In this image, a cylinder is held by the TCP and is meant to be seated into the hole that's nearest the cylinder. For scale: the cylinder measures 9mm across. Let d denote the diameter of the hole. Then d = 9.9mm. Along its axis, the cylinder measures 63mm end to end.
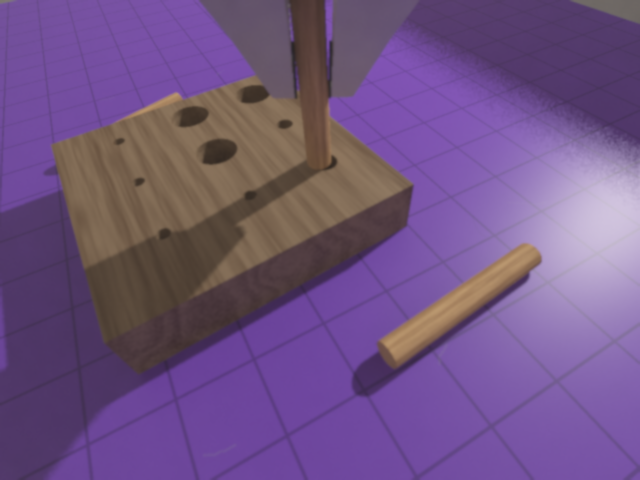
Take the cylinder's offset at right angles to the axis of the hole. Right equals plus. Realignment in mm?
2.0 mm
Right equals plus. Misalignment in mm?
-2.0 mm
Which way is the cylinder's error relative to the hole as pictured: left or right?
Left
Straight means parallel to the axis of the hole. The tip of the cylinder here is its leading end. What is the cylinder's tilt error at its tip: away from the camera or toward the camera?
The tip is off by 8° away from the camera.
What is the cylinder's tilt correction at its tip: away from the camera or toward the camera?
The tip needs 8° toward the camera.
